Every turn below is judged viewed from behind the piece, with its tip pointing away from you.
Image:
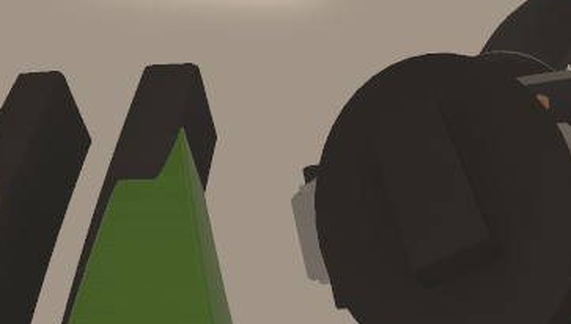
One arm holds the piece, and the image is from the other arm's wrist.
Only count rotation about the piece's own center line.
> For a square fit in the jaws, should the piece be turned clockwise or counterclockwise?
counterclockwise
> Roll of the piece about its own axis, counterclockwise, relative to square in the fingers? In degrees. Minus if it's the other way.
-15
